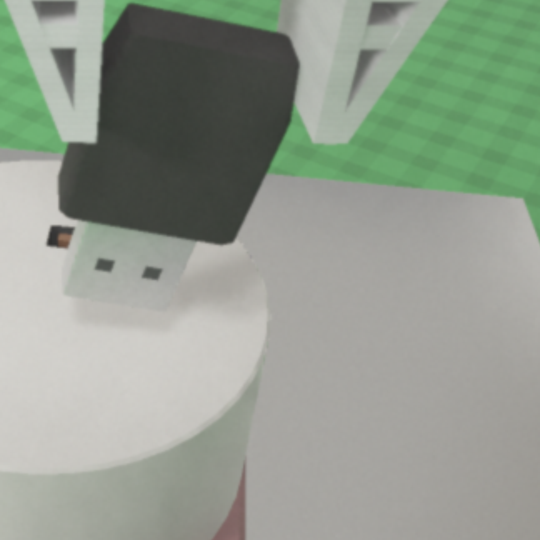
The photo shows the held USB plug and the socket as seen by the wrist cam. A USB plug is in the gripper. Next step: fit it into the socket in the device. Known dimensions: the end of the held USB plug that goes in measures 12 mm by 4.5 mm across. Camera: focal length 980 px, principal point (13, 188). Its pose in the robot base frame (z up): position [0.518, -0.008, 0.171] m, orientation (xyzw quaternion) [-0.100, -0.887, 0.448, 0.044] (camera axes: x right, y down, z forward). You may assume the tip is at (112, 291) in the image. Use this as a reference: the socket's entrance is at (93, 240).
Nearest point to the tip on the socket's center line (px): (95, 187)

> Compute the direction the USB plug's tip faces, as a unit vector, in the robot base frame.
[0.20, -0.09, -0.97]

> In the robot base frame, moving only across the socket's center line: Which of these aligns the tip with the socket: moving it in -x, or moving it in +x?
-x

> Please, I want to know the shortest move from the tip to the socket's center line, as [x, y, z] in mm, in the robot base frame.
[-3.7, -19.4, 0.0]

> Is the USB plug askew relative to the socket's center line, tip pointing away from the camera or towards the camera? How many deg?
1° away

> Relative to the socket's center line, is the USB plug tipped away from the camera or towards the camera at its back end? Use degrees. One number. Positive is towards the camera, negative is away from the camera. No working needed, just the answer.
1

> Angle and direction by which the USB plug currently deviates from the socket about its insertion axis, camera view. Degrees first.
10° counterclockwise
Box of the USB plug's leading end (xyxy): [61, 268, 165, 314]

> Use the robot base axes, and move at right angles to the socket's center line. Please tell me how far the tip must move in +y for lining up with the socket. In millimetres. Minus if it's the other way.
-19
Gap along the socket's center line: 9 mm
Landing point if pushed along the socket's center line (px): (109, 346)
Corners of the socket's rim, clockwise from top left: (50, 224), (140, 234), (137, 256), (45, 246)

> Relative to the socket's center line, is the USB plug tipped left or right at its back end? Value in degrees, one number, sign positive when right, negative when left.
13

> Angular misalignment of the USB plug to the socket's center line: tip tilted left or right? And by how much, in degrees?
13° left
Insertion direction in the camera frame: [0.01, 0.80, 0.59]

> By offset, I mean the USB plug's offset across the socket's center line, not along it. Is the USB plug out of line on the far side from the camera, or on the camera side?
On the camera side, 20 mm.

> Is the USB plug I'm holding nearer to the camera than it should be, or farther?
It's nearer than it should be.
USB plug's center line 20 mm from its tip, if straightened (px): (122, 144)

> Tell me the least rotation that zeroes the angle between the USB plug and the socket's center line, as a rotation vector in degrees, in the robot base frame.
[5, 12, 0]
